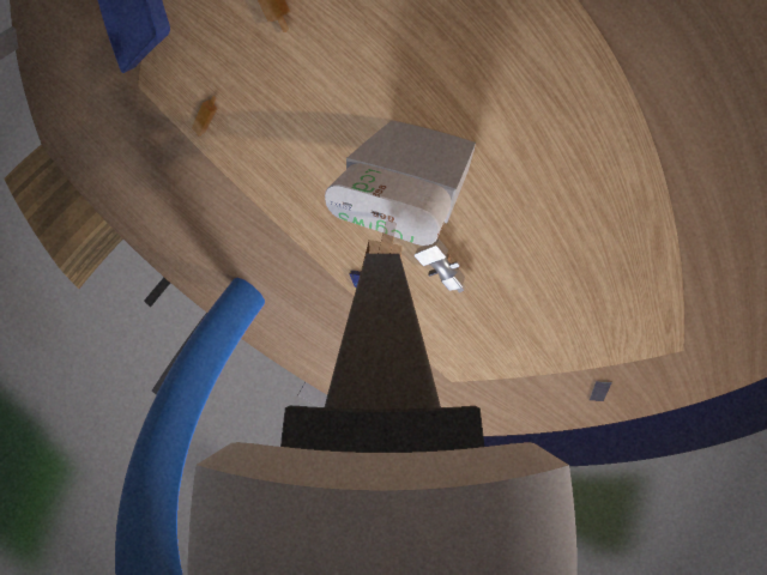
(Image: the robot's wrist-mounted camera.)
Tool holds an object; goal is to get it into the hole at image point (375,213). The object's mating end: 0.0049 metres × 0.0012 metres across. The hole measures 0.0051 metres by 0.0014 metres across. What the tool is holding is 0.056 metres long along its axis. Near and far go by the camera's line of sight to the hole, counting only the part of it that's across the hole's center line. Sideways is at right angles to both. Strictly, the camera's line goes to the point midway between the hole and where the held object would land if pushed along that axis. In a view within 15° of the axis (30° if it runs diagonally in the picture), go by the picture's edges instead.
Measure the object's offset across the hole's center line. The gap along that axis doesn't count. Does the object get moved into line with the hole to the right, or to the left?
left
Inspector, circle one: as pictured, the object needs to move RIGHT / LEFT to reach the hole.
Left
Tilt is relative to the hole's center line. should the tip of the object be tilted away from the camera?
yes
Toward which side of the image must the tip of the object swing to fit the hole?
Right
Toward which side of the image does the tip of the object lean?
Left
